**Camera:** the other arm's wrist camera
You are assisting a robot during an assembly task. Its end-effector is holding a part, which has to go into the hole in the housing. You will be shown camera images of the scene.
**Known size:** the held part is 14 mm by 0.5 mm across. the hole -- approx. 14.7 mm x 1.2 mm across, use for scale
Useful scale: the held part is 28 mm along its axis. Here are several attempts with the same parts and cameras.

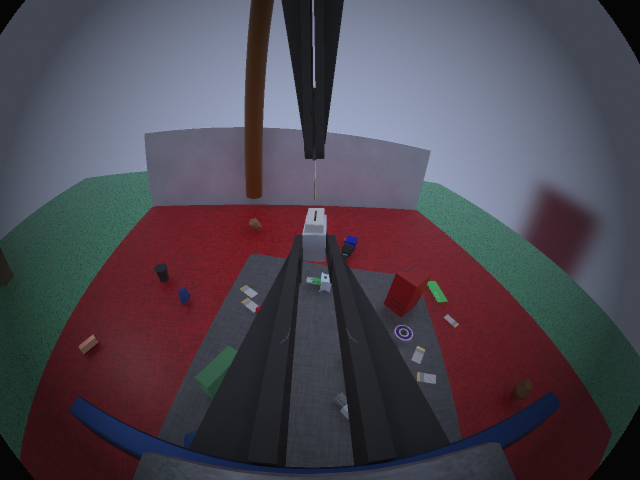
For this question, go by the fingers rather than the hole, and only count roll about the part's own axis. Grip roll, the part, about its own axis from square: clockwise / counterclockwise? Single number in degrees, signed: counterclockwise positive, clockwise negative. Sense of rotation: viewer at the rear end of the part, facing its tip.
0
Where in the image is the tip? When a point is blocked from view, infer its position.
[315, 195]
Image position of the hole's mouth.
[315, 215]
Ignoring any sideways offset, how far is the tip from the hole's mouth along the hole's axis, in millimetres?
12.6 mm

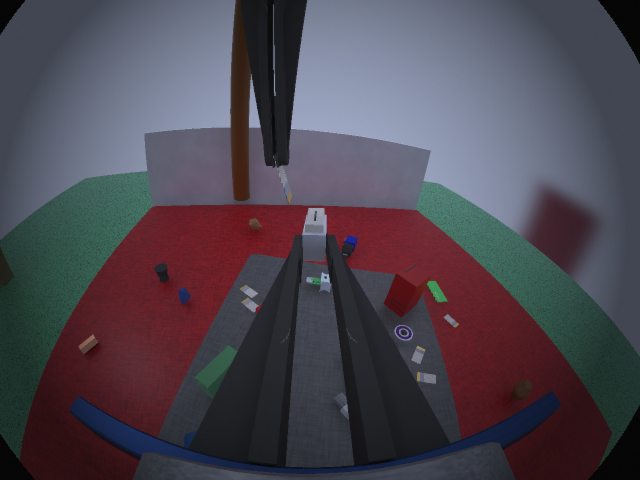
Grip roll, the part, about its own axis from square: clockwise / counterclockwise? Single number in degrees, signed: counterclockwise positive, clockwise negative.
0
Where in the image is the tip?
[290, 200]
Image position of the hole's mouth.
[315, 215]
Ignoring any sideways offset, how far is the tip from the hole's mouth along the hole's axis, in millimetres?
9.9 mm

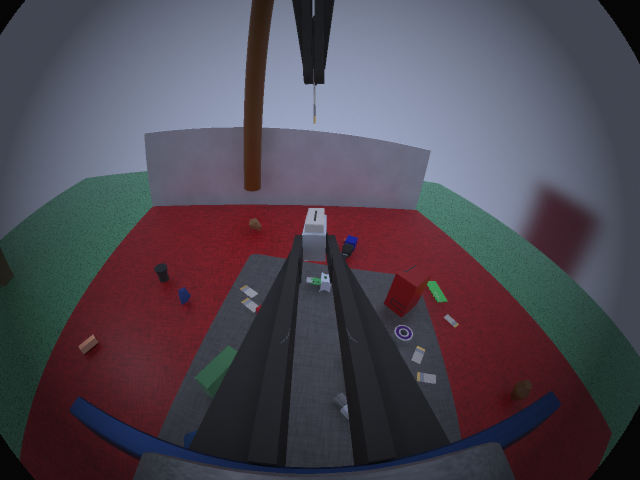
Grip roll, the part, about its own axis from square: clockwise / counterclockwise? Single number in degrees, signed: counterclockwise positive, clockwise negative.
0
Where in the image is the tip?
[314, 123]
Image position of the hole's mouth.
[315, 215]
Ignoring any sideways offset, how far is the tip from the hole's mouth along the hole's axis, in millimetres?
53.0 mm

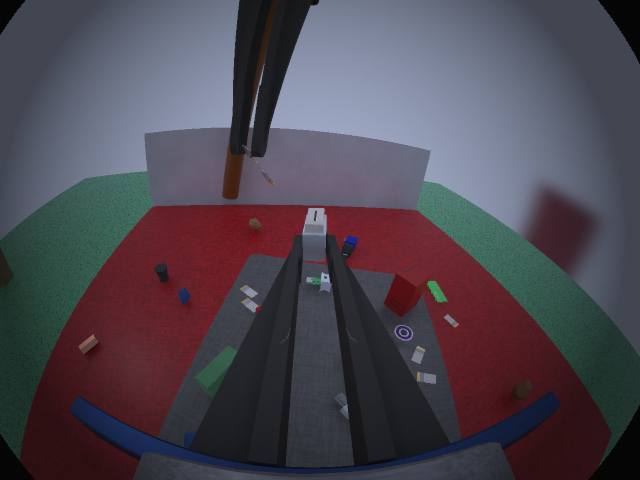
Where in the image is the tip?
[272, 184]
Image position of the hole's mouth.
[315, 215]
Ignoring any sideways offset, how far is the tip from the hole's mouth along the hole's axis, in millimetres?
19.3 mm

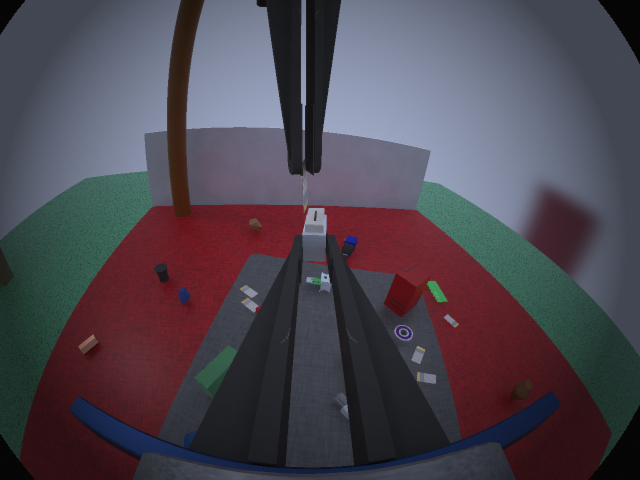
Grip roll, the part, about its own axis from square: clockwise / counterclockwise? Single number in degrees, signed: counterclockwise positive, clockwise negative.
-26
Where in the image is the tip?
[305, 208]
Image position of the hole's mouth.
[315, 215]
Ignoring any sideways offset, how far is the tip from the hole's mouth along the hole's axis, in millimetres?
4.5 mm

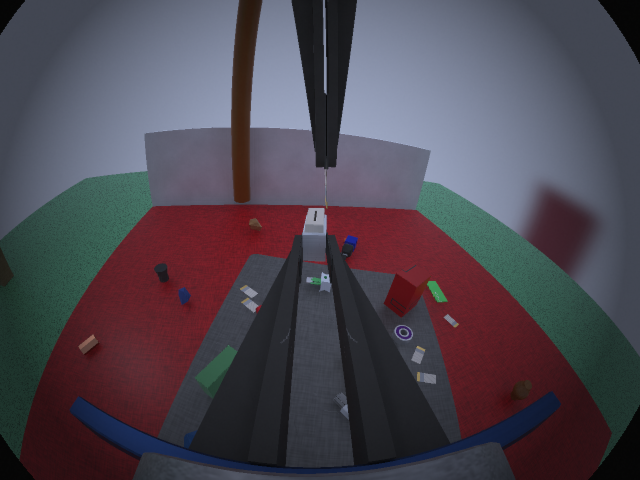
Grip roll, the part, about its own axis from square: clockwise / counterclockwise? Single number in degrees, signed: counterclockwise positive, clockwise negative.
0
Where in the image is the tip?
[326, 204]
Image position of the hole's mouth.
[315, 215]
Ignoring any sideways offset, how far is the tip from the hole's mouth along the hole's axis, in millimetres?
9.3 mm
